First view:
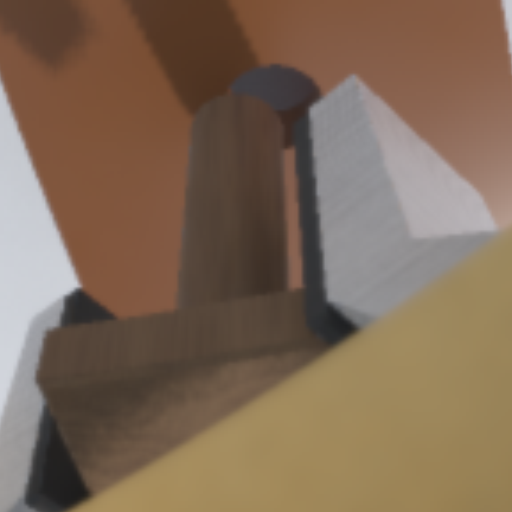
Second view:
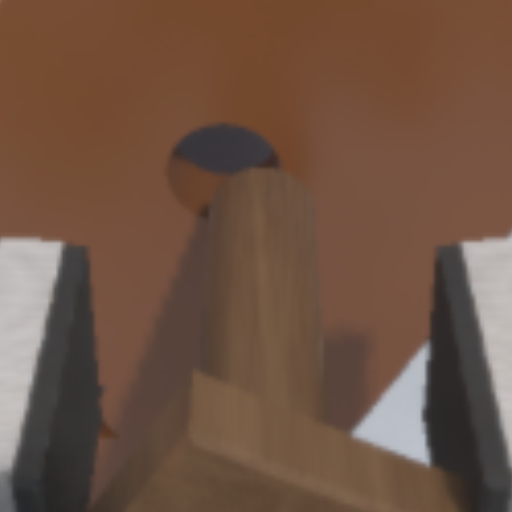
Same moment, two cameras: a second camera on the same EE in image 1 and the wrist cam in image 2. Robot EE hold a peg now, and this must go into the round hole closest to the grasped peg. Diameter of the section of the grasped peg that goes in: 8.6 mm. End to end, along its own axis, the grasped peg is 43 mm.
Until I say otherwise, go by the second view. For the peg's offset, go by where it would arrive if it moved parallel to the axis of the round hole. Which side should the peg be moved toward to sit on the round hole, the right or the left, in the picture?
left
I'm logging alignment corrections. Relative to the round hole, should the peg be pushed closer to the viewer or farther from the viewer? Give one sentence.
It should be pushed closer to the viewer.
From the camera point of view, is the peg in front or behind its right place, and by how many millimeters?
Behind, 2 mm
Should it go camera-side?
Yes.
